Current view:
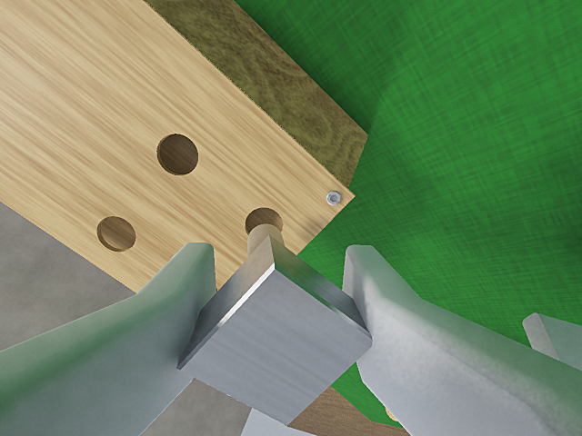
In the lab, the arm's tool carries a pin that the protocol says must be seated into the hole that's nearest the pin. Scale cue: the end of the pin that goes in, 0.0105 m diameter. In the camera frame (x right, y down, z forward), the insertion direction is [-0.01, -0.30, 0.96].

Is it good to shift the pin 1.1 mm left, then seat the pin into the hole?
Not yet. Tilt the pin's rear end 6 degrees left, pivoting on its tip. Then make that move, and push it straight in.
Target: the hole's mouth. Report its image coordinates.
(264, 225)
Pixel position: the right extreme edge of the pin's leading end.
(278, 240)
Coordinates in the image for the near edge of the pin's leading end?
(267, 226)
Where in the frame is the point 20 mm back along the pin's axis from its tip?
(269, 271)
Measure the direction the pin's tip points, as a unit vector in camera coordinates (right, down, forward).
[-0.12, -0.31, 0.94]
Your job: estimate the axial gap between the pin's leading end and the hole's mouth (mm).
13.0
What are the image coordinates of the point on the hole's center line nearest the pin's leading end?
(261, 240)
